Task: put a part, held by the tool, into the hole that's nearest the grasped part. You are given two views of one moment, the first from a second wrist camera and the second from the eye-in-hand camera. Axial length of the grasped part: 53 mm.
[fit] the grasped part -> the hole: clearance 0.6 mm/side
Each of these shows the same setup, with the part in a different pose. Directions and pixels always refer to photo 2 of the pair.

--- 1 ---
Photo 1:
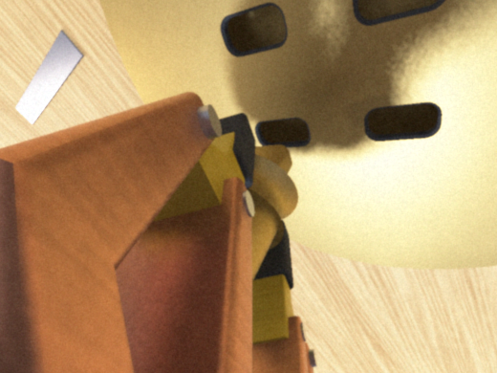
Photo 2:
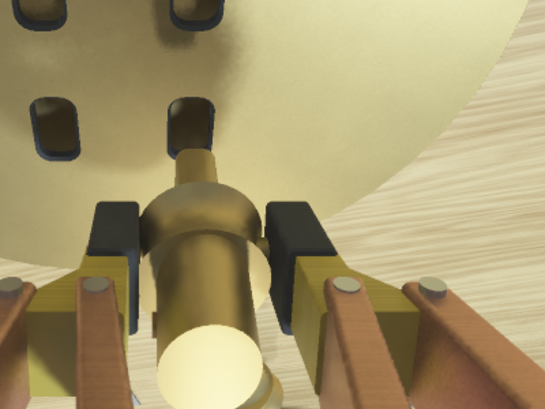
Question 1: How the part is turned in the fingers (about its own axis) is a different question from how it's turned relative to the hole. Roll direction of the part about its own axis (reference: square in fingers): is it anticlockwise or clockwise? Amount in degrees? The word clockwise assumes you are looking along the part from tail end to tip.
0.0°
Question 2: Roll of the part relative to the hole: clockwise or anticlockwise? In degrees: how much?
0.0°
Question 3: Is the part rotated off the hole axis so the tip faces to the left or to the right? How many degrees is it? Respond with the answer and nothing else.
0.0°
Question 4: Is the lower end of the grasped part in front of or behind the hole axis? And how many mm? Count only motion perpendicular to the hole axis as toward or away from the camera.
0.0 mm

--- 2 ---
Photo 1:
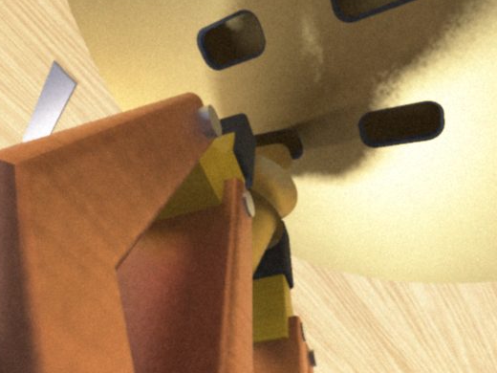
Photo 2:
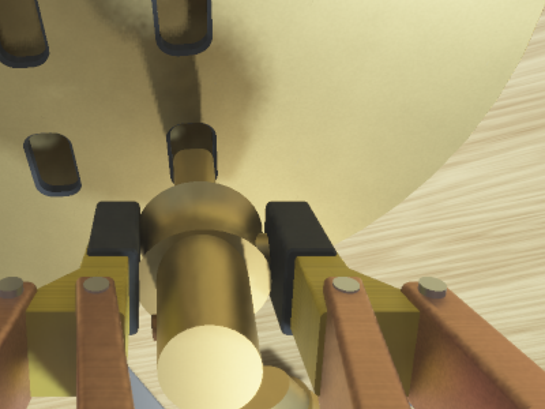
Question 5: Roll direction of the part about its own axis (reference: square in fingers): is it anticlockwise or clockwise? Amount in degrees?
Anticlockwise, 5.4°
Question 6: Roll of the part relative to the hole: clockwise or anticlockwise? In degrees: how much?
0.0°
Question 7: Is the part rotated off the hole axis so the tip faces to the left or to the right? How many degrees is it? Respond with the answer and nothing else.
Left, 0.2°
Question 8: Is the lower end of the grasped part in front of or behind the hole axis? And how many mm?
Behind, 0.1 mm
